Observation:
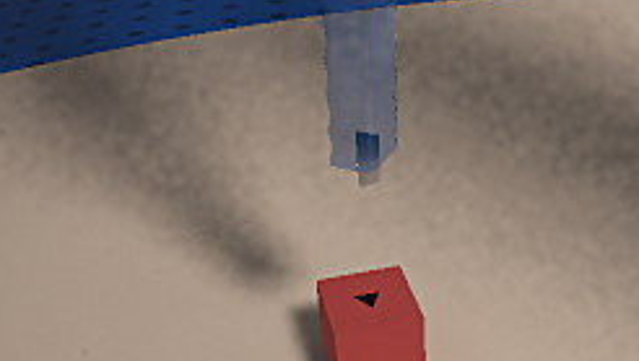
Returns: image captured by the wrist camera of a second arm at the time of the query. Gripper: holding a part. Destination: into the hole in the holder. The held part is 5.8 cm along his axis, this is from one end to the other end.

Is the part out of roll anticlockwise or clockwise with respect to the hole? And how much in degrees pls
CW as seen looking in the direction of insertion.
Can't tell exactly from this view: probably between 53° clockwise and 8° clockwise. A closer look or another angle would help.

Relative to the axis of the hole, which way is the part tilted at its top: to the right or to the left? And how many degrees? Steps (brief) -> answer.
Bottom at (365, 181)
20 mm back along its center line: (361, 59)
If it were straight, that would be at (361, 59)
The difference has a component of 0.0 px to the right
At about 7.09 px/mm, that's 0.0 / 7.09 = 0.0 mm
Its top leans asin(0.0 / 20) = 0° that way
Answer: 0°

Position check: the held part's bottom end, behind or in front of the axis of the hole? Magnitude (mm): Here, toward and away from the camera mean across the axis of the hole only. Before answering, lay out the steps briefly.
Bottom at (365, 181), hole at (368, 298)
Gap along the axis ≈ 24.4 mm
Pushed straight in, it lands at (372, 309)
Its miss has a component of 11.0 px toward the viewer
Scale that way ≈ 3.58 px/mm
Offset = 11.0 / 3.58 = 3.1 mm
Answer: in front, 3.1 mm

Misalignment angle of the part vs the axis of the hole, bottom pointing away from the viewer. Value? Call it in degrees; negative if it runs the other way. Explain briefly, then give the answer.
If it were straight, the part would be seen about 61° from end-on
It's seen about 61° from end-on
Its top leans 61 - 61 = 0°
Answer: 0

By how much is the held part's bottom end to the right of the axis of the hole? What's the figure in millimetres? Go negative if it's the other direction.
0.6

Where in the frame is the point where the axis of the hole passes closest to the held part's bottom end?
(361, 172)
